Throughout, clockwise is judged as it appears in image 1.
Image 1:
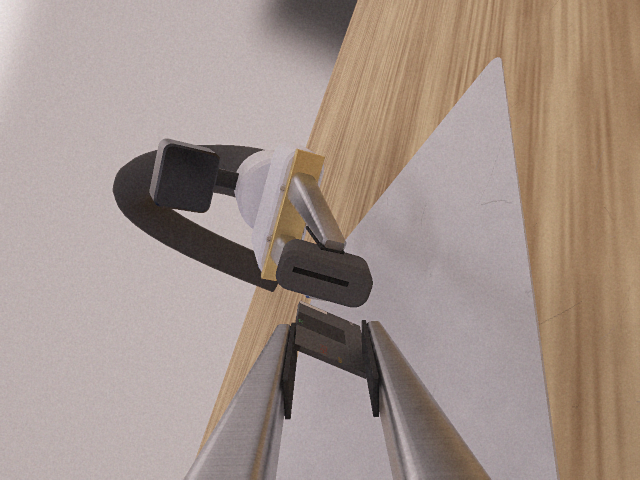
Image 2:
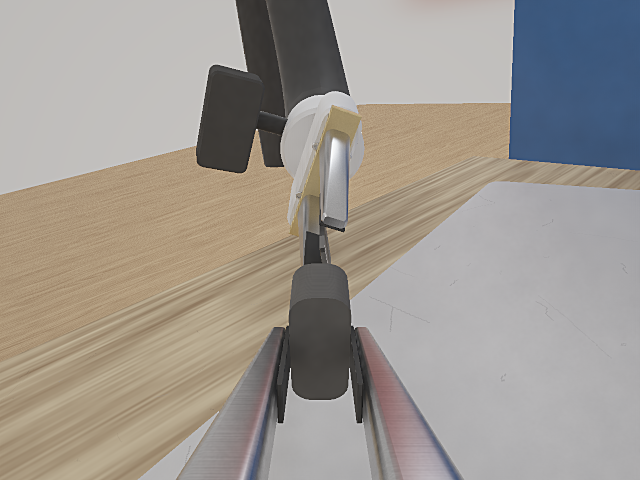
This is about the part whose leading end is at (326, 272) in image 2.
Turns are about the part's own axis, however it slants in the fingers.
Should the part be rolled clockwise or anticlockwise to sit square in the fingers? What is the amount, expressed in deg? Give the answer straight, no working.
Anticlockwise, 27°
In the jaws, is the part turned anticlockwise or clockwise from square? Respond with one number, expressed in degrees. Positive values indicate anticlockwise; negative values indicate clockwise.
-27
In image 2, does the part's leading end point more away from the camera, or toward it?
Toward
